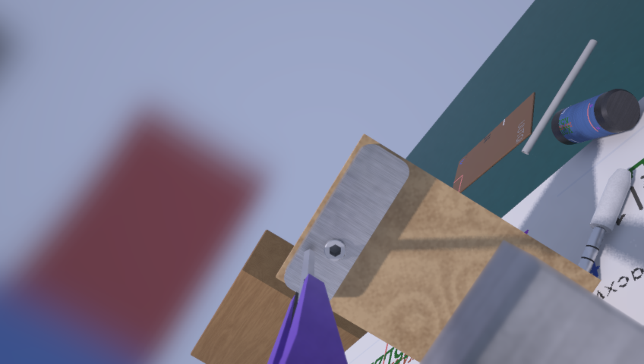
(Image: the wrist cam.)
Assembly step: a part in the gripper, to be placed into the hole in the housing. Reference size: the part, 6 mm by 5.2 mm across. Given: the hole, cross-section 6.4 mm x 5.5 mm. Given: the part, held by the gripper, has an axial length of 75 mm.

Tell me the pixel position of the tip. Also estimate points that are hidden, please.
[309, 254]
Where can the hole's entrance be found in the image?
[335, 250]
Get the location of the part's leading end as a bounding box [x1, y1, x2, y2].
[304, 249, 314, 260]
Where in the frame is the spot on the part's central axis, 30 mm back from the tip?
[308, 273]
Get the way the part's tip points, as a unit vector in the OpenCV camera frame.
[-0.01, -0.09, 1.00]
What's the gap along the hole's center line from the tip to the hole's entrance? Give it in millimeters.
Hard to tell from nearly end-on: roughly 0 to 10 mm. A look from the side would settle it.
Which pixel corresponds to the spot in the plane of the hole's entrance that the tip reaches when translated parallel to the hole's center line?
[309, 253]
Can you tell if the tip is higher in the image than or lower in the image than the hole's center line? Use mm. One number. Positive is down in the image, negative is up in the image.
+1.5
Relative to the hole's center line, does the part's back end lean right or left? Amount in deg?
0°
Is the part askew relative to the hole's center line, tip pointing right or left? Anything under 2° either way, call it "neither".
neither
